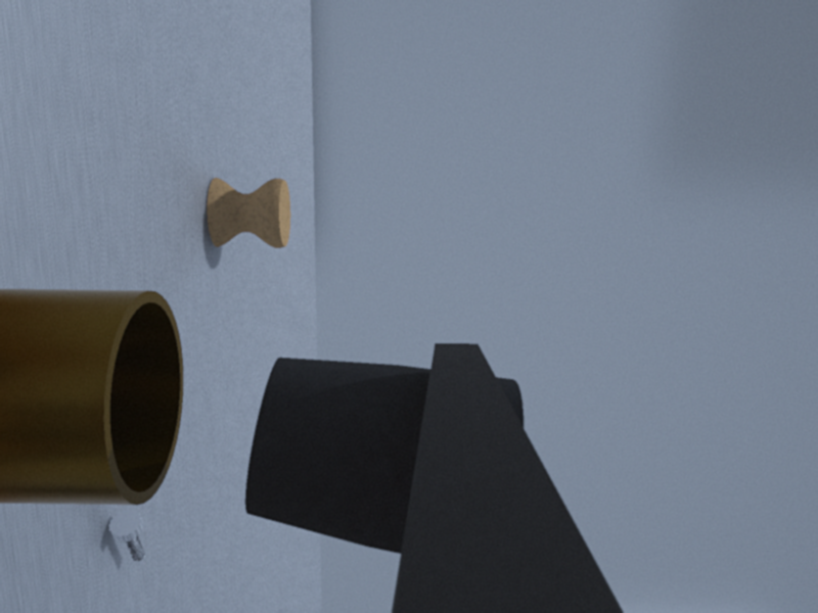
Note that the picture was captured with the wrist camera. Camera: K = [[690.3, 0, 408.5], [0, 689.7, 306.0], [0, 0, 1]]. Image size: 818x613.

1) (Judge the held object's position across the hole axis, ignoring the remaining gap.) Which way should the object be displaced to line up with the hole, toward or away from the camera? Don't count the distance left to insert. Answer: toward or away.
toward

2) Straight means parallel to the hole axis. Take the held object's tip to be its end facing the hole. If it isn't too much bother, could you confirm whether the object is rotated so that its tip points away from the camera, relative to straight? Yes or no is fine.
No

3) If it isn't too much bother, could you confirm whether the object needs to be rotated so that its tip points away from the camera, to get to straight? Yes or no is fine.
Yes

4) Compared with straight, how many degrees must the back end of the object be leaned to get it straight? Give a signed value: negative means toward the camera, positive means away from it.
-3.6°

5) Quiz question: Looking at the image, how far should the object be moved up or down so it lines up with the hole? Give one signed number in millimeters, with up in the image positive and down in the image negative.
+6.5 mm

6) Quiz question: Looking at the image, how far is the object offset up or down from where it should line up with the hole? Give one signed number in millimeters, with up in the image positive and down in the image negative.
-6.5 mm

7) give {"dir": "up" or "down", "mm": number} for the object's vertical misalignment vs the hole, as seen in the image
{"dir": "down", "mm": 6.5}

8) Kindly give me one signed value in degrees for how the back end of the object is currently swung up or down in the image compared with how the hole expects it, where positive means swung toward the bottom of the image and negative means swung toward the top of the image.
+8.7°

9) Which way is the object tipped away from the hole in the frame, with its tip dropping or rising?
rising

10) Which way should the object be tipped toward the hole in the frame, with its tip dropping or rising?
dropping
